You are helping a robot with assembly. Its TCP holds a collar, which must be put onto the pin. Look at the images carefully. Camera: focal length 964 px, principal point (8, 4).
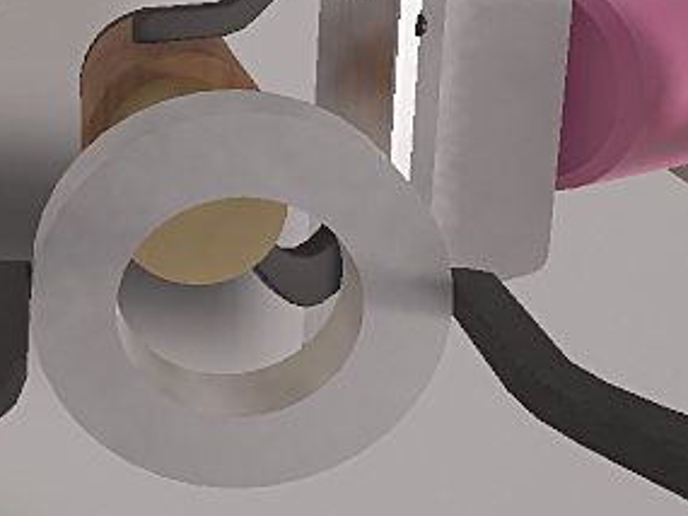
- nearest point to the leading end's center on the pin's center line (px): (221, 272)
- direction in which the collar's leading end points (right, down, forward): [0.05, -0.23, 0.97]
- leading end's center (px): (226, 273)
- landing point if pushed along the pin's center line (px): (201, 201)
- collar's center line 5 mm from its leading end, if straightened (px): (233, 292)
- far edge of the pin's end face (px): (225, 280)
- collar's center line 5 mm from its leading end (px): (234, 295)
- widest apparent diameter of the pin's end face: 180 px
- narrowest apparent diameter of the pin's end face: 169 px
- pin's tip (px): (197, 200)
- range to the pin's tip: 14.3 cm
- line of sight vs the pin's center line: 22°
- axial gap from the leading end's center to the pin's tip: 24 mm
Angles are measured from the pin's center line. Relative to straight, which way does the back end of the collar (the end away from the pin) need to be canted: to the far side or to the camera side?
Camera side
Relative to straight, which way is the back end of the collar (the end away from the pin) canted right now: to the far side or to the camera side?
Far side
